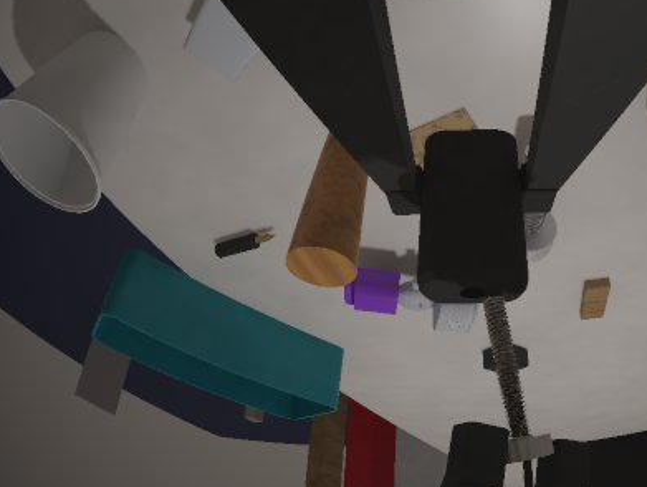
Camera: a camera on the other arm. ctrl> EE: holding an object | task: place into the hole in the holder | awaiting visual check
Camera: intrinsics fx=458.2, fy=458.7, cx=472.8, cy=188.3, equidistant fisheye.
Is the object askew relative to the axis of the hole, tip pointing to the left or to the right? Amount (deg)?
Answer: left, 9 degrees

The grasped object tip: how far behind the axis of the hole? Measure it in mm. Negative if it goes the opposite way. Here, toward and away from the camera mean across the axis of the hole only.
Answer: 1

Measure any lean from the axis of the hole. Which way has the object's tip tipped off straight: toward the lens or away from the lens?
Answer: Toward the lens, by 5°.

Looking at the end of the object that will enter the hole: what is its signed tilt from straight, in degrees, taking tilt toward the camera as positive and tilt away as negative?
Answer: 5°

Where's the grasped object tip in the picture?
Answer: [492, 299]

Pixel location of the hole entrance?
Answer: [473, 293]

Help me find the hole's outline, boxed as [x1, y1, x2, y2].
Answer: [459, 287, 487, 298]

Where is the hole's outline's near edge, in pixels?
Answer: [473, 287]

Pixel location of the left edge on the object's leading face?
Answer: [482, 301]

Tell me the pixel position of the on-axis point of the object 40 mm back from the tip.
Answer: [523, 450]

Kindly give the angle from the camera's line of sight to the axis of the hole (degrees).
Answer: 67 degrees

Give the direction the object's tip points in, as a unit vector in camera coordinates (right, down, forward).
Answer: [-0.17, -0.84, 0.51]

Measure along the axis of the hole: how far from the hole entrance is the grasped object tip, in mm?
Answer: 2 mm

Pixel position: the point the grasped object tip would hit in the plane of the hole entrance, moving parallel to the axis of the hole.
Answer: [492, 294]

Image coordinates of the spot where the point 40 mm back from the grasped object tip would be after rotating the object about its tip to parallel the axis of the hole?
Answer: [498, 453]

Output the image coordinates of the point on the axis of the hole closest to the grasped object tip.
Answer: [473, 298]

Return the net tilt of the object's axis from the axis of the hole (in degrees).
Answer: 10 degrees
